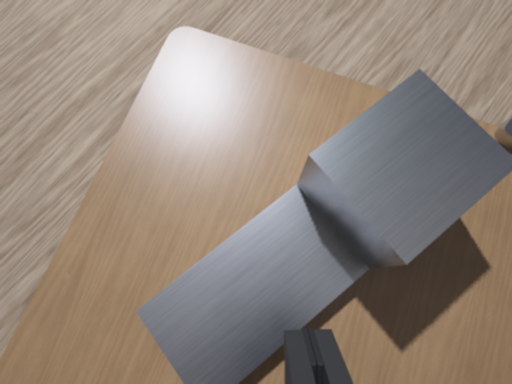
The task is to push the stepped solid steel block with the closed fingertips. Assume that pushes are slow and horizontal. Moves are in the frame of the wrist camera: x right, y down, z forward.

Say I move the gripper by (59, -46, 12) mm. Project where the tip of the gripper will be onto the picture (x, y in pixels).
(460, 214)

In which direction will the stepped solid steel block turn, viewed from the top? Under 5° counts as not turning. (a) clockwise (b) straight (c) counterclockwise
c

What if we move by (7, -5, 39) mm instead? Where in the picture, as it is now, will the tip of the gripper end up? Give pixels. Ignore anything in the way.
(310, 300)
